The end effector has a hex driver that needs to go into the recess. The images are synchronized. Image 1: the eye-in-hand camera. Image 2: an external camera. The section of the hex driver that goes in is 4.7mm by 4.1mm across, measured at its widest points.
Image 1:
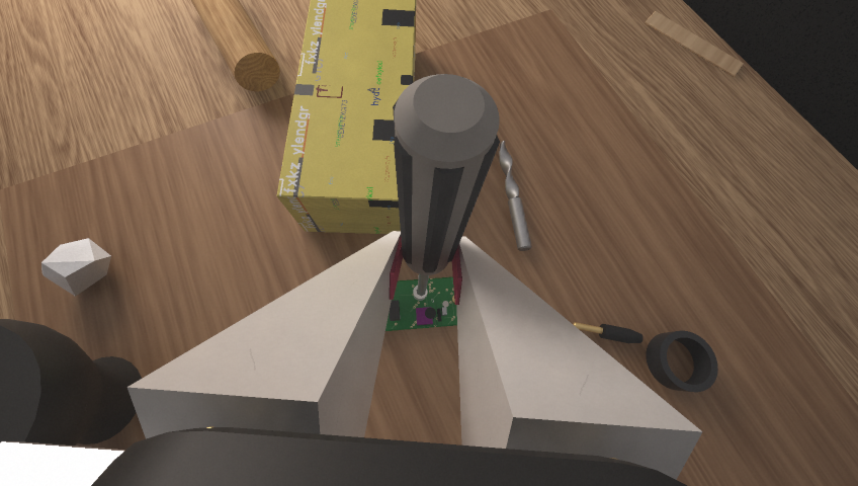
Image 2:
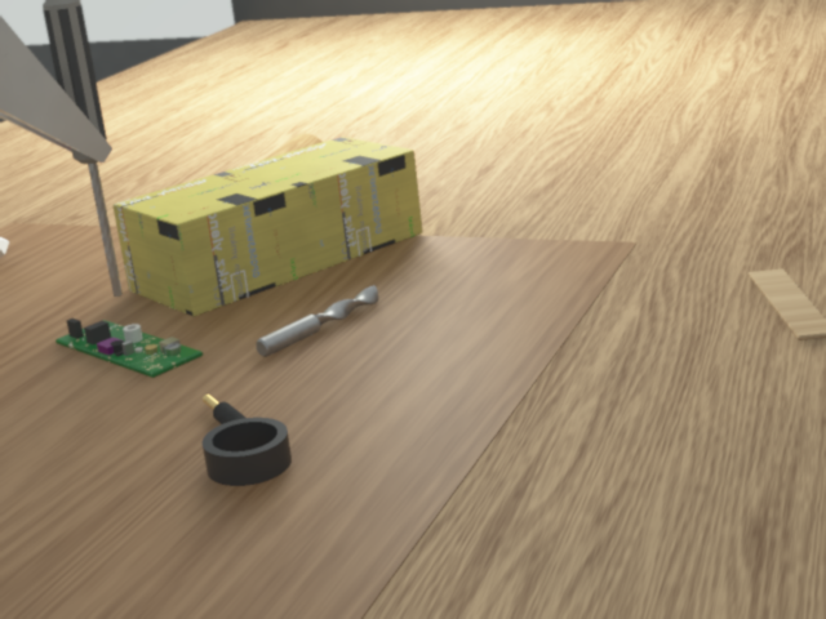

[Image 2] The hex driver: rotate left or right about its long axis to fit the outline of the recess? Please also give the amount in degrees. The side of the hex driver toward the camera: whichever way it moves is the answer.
Can't tell exactly from this view: somewhere between 7° left and 24° right. I'd look again from closer, or from another side.
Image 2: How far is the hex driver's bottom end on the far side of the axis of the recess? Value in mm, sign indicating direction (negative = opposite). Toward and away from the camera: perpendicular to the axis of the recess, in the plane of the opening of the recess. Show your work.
Tip at [118, 295], recess at [131, 327]
Gap along the axis ≈ 18.6 mm
Pushed straight in, it lands at [124, 330]
Its miss has a component of 1.4 px toward the camera
Scale that way ≈ 0.69 px/mm
Offset = 1.4 / 0.69 = 2.0 mm
Answer: -2.0
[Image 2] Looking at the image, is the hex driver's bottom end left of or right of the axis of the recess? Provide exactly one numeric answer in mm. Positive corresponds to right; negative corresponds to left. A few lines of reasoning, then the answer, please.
Tip at [118, 295], recess at [131, 327]
Gap along the axis ≈ 18.6 mm
Pushed straight in, it lands at [124, 330]
Its miss has a component of 7.2 px left
Scale that way ≈ 2.06 px/mm
Offset = 7.2 / 2.06 = 3.5 mm
Answer: -3.5
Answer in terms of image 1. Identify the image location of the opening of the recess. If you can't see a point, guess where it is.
[420, 291]
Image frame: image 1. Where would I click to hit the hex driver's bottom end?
[421, 292]
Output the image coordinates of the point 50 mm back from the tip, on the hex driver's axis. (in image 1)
[424, 268]
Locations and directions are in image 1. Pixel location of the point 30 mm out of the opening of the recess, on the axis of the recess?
[421, 280]
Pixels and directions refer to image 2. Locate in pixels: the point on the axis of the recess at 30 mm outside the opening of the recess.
[120, 271]
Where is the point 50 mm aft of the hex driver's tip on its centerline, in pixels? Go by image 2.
[99, 197]
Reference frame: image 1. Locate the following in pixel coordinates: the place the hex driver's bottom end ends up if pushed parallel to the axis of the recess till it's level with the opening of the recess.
[420, 298]
